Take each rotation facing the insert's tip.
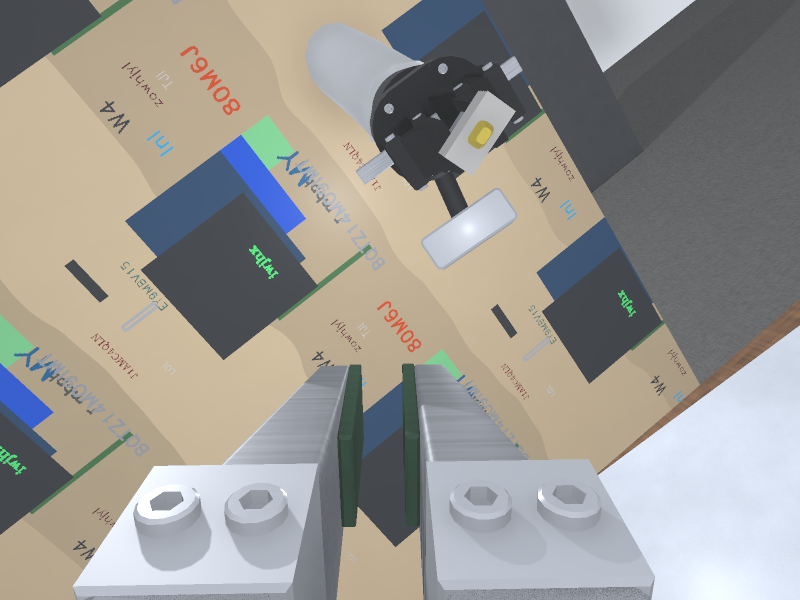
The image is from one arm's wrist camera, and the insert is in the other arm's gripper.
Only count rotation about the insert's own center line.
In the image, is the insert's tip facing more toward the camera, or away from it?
toward
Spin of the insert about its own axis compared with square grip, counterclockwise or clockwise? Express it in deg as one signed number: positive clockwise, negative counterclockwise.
-22
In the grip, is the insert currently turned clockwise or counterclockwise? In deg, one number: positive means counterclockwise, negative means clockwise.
22
